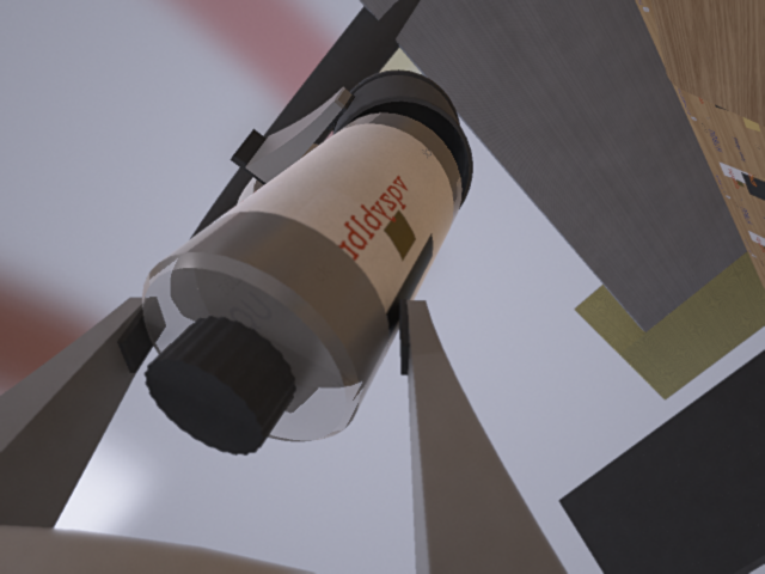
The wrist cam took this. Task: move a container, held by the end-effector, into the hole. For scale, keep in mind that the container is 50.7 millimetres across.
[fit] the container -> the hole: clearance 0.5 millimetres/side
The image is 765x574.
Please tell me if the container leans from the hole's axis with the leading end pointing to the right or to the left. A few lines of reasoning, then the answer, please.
Leading end at (392,184)
50 mm back along its center line: (332,256)
If it were straight, that would be at (394,253)
The difference has a component of 63.4 px to the left
At about 3.7 px/mm, that's 63.4 / 3.7 = 17.1 mm
Its rear end leans asin(17.1 / 50) = 20° that way, so its leading end points to the right
=> Right
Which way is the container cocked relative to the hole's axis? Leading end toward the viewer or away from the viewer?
Toward
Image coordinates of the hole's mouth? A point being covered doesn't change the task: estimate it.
(398,175)
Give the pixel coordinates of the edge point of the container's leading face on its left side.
(333,179)
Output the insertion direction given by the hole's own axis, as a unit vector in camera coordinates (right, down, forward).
[0.01, -0.55, 0.84]
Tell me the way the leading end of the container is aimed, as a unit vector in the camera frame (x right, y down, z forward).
[0.35, -0.56, 0.75]
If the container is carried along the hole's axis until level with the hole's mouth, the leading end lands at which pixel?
(392,176)
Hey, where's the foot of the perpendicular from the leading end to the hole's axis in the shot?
(399,183)
